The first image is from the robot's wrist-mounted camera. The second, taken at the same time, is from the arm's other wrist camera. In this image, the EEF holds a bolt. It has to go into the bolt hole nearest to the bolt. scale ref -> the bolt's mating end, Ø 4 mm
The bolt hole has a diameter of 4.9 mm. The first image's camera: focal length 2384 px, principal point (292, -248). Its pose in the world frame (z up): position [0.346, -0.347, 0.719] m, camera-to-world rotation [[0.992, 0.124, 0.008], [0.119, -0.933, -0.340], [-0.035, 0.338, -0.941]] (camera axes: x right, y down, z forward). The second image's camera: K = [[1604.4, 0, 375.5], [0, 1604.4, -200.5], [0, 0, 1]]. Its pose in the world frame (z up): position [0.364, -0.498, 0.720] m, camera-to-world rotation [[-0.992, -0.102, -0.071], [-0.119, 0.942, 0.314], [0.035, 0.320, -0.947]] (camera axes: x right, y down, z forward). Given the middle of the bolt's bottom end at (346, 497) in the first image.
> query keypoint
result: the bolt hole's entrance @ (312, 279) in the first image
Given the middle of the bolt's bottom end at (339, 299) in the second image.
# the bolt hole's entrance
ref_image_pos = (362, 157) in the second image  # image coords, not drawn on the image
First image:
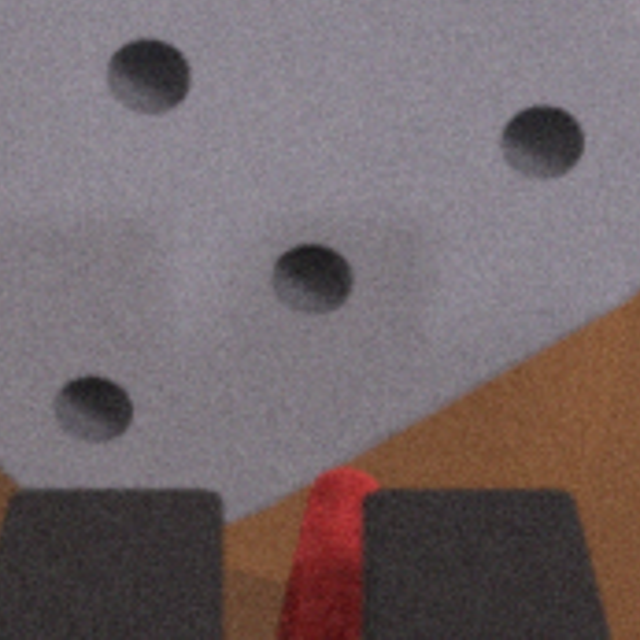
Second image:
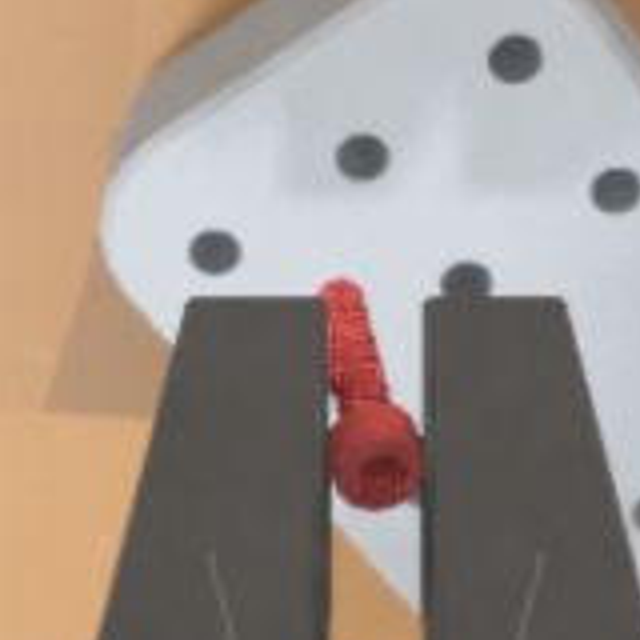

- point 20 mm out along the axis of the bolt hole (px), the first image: (301, 492)
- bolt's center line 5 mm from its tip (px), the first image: (333, 563)
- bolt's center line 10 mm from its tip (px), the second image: (358, 382)
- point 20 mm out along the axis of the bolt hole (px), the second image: (369, 296)
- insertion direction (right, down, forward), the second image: [-0.03, -0.32, 0.95]
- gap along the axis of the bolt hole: 20 mm
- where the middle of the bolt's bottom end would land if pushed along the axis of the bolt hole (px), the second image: (336, 158)
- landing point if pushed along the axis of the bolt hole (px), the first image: (351, 281)

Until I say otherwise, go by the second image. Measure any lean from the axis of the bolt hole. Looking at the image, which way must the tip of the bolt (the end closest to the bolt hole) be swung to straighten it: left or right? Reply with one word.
right

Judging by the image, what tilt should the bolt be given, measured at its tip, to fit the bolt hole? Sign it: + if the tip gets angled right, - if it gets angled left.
7°

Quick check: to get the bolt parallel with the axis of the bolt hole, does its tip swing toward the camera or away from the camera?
toward

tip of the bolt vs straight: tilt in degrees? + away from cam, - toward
+2°

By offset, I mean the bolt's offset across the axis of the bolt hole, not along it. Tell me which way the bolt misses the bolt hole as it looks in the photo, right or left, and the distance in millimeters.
Left, 2 millimeters

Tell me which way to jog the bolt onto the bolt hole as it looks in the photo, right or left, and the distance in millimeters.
Right, 2 millimeters
